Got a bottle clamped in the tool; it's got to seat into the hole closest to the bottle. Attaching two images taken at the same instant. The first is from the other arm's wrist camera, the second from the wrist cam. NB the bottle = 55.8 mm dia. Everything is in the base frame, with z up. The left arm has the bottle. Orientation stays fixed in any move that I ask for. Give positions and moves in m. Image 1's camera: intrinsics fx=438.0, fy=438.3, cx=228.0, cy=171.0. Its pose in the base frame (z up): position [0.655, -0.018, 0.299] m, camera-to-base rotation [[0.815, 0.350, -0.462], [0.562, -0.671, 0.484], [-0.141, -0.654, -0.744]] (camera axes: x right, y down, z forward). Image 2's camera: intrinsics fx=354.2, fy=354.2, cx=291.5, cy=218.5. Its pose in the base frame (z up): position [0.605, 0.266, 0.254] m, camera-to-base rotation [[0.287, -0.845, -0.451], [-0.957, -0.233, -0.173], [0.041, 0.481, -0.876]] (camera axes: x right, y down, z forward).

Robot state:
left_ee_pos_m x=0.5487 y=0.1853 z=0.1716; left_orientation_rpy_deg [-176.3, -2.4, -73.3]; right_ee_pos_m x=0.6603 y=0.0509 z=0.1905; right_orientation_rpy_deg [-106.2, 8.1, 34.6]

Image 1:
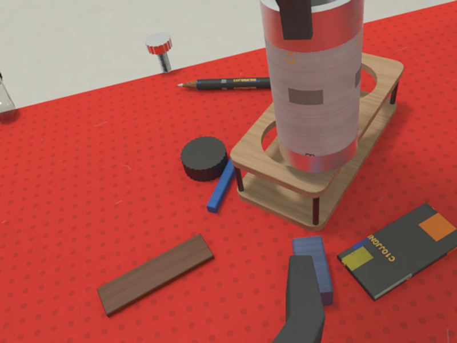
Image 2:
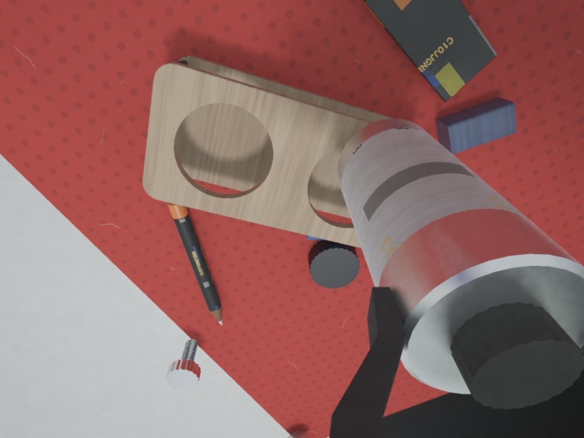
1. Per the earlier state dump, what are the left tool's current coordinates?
x=0.5487 y=0.1853 z=0.1716
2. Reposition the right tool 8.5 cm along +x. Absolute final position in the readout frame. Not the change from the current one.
x=0.7453 y=0.0509 z=0.1905
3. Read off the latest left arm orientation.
[-176.3, -2.4, -73.3]
